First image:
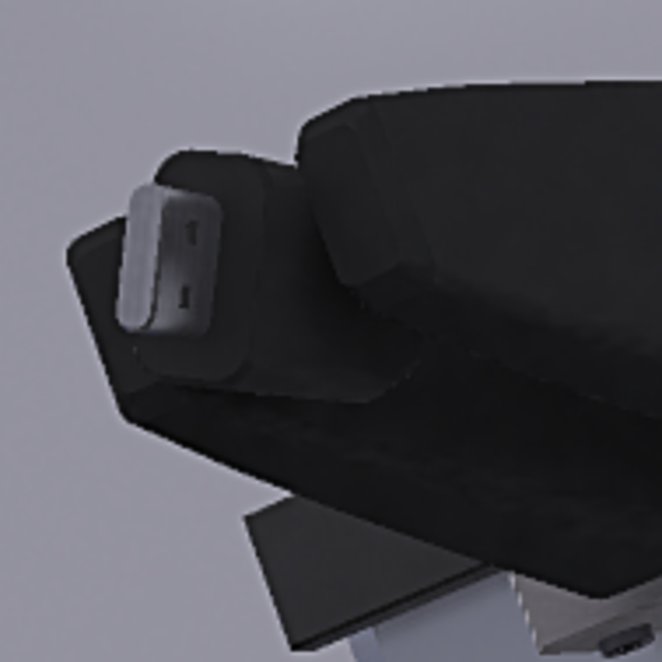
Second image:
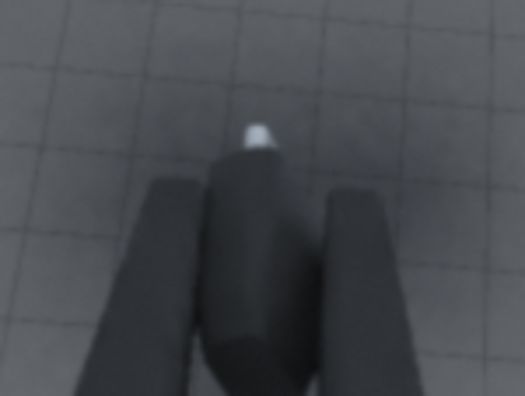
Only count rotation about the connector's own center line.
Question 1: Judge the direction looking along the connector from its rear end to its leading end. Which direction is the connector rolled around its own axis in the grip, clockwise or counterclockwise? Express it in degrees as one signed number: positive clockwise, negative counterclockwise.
-29
